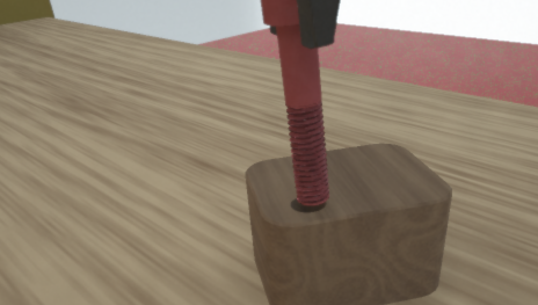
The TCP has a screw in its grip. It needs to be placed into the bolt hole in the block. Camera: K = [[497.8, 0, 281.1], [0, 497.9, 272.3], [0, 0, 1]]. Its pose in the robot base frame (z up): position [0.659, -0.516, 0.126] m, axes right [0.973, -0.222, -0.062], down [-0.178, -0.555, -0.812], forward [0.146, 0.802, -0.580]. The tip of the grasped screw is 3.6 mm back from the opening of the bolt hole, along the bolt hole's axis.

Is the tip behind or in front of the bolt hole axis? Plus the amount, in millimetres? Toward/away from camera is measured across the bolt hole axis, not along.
In front, 2.7 mm
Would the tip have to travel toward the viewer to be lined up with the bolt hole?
No
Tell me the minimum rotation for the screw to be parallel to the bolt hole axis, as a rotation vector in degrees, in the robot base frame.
[0, 4, 0]
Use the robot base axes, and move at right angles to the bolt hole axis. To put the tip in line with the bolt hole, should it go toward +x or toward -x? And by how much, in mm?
-x, 1.1 mm
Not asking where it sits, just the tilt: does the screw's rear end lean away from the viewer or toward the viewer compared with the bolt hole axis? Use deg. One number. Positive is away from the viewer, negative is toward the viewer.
-1
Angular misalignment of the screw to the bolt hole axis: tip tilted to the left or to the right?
Right
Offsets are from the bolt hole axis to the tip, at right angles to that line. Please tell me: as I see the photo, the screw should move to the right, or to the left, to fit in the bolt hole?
To the left
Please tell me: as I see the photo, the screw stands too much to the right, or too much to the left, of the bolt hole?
Too much to the right
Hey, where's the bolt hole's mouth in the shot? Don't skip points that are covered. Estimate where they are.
(308, 203)
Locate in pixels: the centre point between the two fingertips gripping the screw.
(300, 38)
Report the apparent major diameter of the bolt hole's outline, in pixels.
36 px
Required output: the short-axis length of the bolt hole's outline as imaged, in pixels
17 px
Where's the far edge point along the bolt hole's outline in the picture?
(308, 195)
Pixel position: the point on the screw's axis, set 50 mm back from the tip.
(298, 48)
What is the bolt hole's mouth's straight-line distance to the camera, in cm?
18.4 cm
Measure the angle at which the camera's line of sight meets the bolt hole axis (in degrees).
62°
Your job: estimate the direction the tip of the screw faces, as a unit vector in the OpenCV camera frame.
[0.13, 0.80, 0.59]
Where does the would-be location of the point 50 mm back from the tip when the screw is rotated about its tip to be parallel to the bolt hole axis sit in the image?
(309, 47)
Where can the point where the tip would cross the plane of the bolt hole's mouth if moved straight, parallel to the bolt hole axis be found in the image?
(313, 207)
